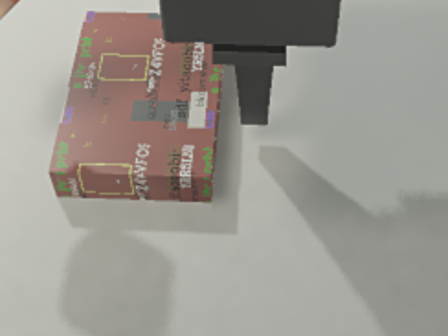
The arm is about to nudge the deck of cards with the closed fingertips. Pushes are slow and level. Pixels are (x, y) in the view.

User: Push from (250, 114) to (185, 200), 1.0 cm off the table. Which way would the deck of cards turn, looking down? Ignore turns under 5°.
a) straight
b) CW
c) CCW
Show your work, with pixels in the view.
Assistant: In the view, it goes mostly down.
The center of mass is at (144, 101).
The push's line passes right of the center of mass.
Pushing down, right of the center of mass, turns it clockwise.
Answer: b
